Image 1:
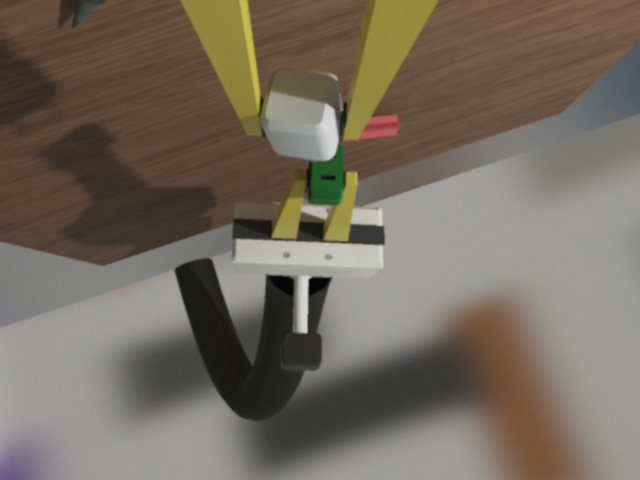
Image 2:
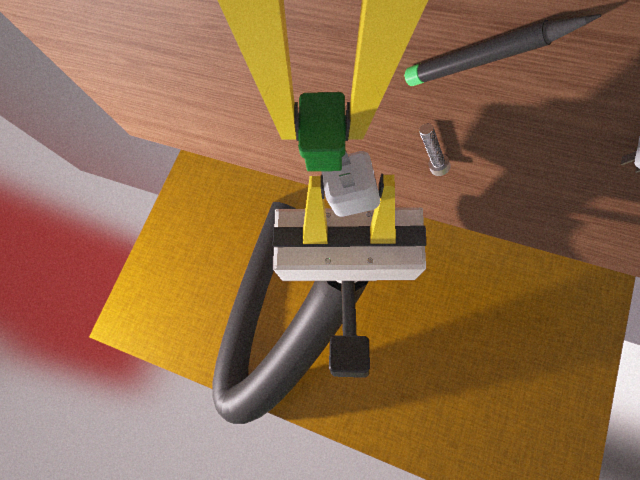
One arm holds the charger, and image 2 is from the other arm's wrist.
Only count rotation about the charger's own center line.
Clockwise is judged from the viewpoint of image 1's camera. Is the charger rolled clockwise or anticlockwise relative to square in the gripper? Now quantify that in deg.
clockwise, 10°
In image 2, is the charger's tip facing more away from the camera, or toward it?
toward
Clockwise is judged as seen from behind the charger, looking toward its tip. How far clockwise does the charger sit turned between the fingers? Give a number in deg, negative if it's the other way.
10
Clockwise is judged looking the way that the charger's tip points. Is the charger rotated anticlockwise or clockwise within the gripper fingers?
clockwise
